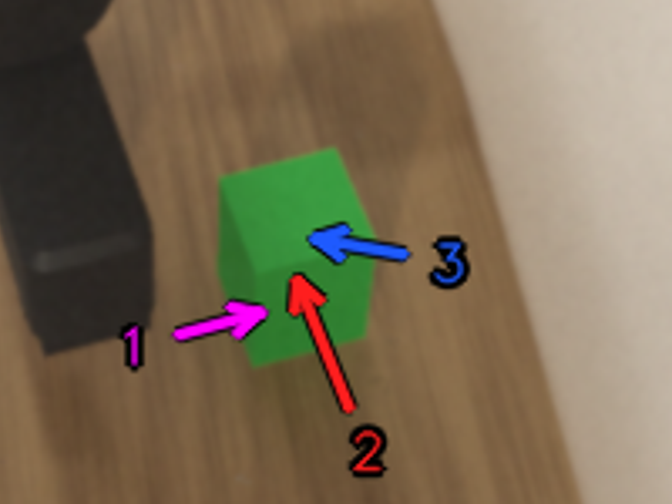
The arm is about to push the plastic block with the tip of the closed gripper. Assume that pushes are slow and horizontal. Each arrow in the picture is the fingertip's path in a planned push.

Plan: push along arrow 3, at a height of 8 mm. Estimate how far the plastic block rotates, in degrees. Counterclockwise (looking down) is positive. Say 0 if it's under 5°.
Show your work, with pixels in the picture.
The push goes from (403, 254) to (316, 238).
In the picture, it goes mostly left.
The center of mass is at (293, 259). Projected to the push's height, it's at (291, 288).
The push's line passes above the center of mass.
Pushing left, above the center of mass, turns it counterclockwise.
Answer: 19
